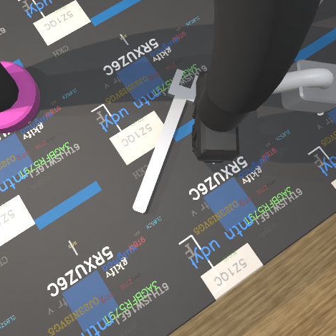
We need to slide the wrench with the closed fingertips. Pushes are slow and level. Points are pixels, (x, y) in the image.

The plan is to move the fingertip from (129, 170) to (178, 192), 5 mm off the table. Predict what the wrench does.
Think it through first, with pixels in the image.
In the image, it goes mostly right.
The center of mass is at (167, 133).
The push's line passes below the center of mass.
Pushing right, below the center of mass, turns it counterclockwise.
Answer: It slides, and turns counterclockwise by about 30° (seen from above).
